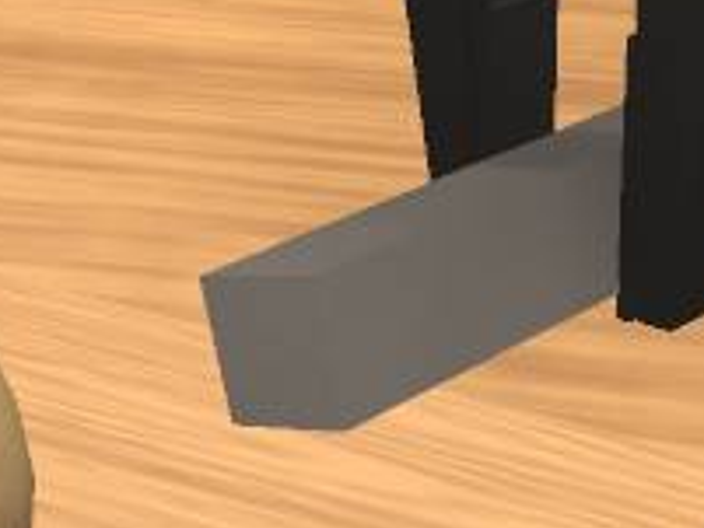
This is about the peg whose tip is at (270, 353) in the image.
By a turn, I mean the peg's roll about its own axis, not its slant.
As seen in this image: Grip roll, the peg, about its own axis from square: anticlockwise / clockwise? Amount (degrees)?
14 degrees anticlockwise
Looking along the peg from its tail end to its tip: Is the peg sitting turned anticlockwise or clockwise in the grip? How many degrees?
14 degrees clockwise
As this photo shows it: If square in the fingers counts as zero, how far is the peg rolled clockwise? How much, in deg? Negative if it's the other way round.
-14
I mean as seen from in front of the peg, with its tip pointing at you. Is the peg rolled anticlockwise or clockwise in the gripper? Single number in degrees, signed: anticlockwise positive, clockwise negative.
14
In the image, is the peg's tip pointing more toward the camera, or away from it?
Toward
